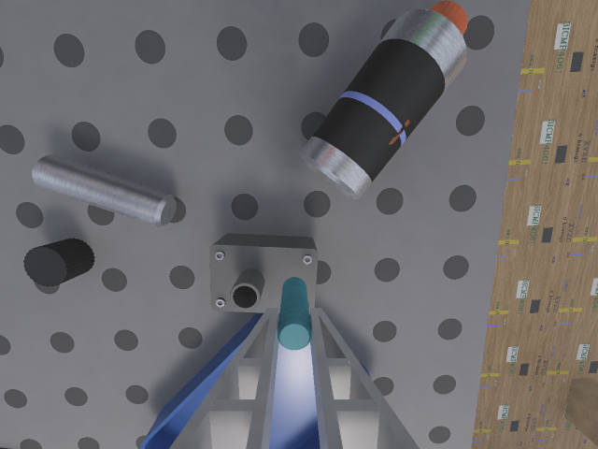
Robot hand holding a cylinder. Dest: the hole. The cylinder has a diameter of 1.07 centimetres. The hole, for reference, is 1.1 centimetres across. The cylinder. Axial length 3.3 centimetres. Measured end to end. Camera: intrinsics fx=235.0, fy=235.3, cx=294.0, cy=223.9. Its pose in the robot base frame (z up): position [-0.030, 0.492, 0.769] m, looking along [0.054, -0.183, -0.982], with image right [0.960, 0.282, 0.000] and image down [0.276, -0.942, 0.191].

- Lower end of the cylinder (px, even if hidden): (294, 287)
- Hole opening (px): (244, 297)
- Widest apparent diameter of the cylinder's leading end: 20 px
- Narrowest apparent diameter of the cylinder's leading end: 19 px
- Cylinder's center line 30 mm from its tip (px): (294, 330)
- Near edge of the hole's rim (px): (247, 286)
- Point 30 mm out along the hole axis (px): (226, 342)
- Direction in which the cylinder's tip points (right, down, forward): [0.00, -0.19, 0.98]
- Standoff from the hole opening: 1.1 mm
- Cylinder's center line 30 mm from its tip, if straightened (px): (294, 330)
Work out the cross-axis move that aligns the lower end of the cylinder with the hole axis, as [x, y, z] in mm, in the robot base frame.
[-20.1, -11.3, 0.0]
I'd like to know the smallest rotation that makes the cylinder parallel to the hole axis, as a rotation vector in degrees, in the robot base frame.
[0, 0, 0]
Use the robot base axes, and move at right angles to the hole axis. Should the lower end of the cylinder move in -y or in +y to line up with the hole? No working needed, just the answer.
-y
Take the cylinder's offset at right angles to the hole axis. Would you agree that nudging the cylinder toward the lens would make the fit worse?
Yes
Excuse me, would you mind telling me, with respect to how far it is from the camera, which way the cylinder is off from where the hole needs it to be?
Too near the camera
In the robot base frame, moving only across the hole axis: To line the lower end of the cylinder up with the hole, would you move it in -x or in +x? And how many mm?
-x, 20.1 mm
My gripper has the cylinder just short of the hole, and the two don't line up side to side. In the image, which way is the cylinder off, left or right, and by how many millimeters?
Right, 20.8 mm
